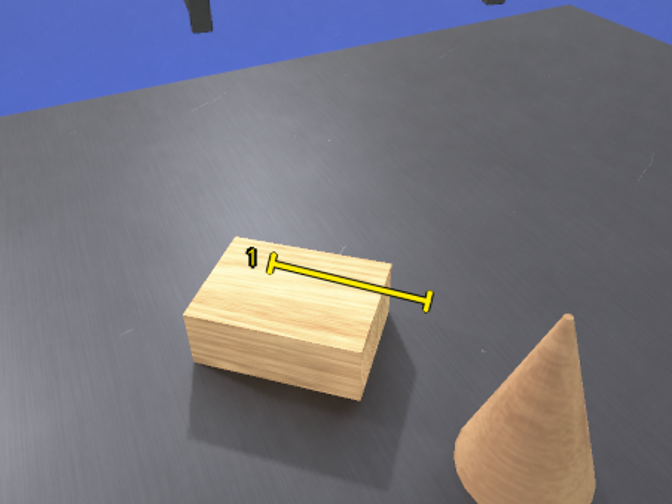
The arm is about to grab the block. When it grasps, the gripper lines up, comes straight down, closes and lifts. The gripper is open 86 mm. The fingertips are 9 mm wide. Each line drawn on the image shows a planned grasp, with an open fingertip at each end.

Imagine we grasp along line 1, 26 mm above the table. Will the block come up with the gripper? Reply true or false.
false
